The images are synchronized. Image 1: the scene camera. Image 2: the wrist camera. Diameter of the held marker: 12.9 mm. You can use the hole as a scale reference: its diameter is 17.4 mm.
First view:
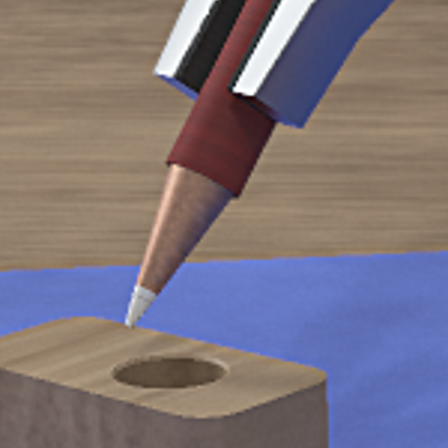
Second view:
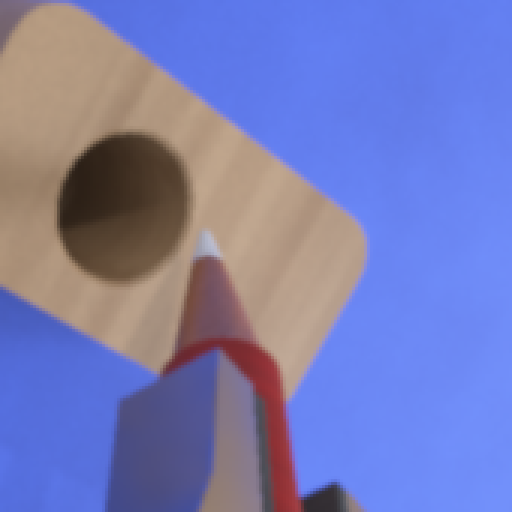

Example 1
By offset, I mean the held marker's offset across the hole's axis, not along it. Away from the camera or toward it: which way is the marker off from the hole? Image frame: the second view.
away

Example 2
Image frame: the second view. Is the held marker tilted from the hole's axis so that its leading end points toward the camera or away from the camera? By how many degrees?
away, 15°

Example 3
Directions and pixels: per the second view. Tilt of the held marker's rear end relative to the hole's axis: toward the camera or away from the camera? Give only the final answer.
toward

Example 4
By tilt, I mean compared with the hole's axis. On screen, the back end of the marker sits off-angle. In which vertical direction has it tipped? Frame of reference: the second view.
Down

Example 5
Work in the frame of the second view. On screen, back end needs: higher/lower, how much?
Higher, 32°

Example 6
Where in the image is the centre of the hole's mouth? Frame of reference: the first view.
(170, 371)

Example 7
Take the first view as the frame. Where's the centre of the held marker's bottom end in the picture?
(128, 326)

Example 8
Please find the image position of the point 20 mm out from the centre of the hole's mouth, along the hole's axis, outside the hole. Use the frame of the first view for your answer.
(165, 246)

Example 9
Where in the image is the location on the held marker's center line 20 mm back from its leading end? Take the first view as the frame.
(185, 213)

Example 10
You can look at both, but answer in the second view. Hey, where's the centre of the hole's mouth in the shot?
(126, 209)

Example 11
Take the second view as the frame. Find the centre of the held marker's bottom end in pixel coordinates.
(204, 234)

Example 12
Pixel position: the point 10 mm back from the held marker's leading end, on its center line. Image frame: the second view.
(209, 288)

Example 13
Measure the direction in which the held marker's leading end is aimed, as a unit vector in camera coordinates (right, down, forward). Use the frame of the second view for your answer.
[-0.04, -0.76, 0.65]

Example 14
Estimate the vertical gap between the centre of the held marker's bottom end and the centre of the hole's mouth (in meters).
0.0065 m

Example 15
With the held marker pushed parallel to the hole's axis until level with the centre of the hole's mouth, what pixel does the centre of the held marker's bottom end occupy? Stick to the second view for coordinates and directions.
(176, 223)

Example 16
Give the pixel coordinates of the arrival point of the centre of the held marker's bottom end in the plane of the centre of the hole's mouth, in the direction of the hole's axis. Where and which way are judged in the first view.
(130, 366)

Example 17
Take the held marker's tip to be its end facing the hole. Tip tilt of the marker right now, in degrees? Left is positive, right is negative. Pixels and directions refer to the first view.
+29°

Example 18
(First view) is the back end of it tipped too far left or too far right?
right
